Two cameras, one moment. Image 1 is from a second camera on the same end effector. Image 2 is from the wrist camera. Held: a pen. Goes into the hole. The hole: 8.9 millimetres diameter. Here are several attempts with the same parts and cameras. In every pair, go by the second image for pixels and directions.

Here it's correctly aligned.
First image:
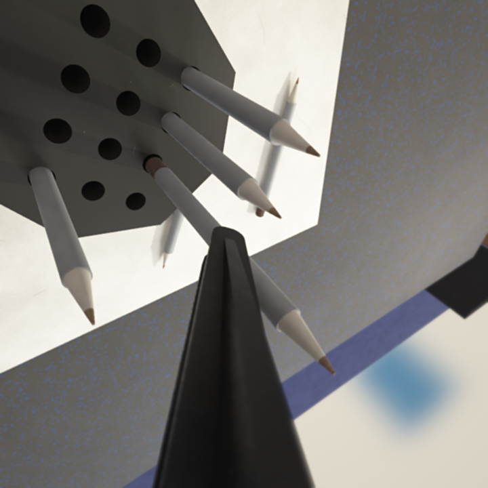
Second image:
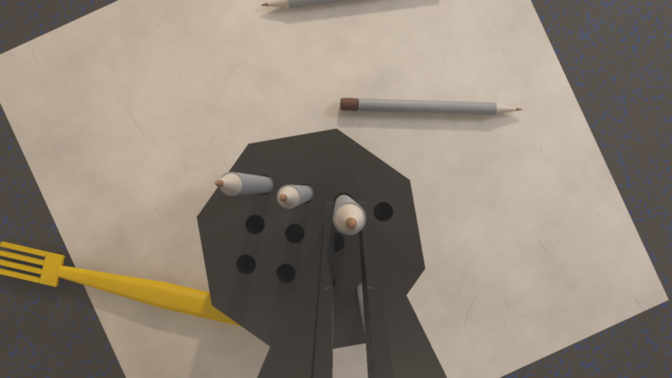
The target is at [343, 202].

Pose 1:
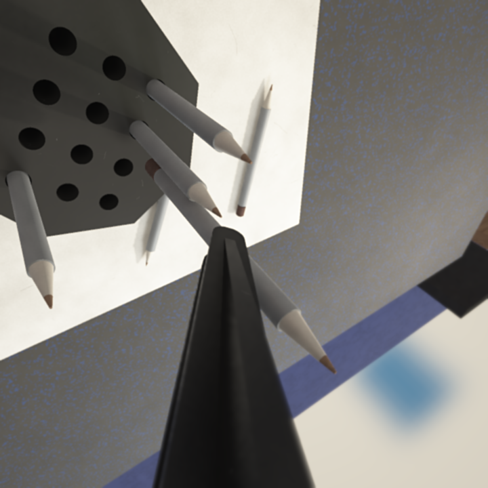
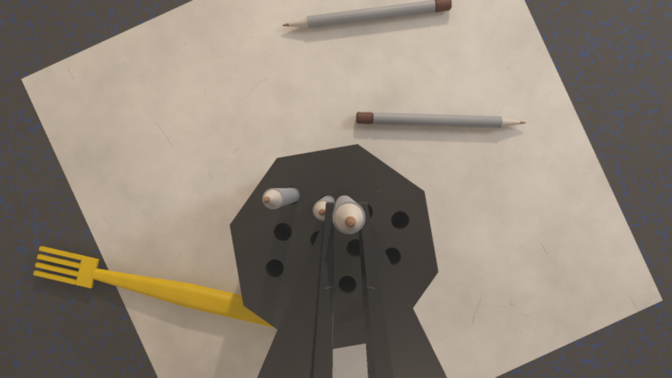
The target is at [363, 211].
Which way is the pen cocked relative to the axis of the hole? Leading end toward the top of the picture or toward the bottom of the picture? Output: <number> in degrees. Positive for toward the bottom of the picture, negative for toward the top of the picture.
0

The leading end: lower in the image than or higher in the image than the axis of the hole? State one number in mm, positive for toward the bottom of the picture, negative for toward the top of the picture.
-4.9

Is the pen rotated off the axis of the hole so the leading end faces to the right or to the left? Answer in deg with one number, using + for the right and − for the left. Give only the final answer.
0
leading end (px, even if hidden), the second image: [344, 203]
